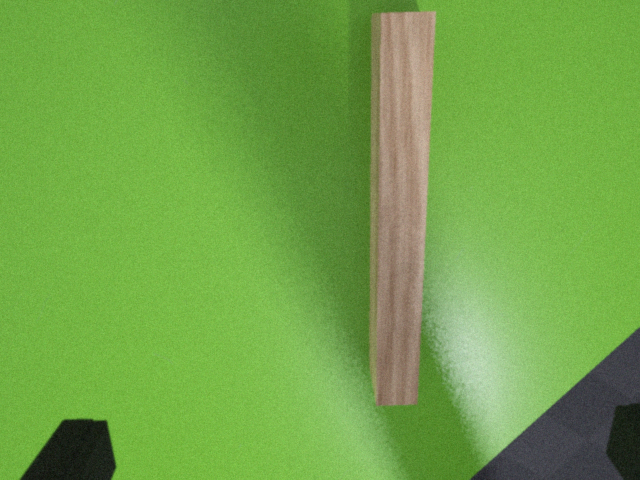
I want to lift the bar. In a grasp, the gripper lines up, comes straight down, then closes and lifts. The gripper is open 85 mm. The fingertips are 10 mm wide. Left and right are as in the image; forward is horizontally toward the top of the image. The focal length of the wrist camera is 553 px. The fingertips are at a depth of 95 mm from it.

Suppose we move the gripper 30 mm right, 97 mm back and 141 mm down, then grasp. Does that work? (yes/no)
yes

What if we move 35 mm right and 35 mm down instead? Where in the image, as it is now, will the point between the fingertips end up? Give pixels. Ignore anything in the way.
[501, 326]

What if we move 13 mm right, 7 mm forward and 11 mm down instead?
[430, 366]

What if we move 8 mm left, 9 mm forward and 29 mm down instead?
[313, 304]

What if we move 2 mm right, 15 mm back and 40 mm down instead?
[353, 369]
